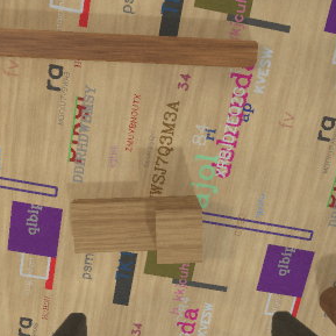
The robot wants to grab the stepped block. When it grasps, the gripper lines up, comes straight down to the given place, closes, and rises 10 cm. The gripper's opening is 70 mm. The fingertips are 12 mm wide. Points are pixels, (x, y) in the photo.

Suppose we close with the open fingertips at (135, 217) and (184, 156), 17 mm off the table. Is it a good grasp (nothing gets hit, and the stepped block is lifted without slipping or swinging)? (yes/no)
no
